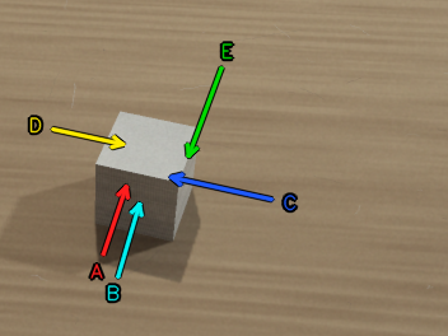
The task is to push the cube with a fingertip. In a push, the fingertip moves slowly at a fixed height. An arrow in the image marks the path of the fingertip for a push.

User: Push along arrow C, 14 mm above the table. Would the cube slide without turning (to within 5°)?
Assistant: Yes.
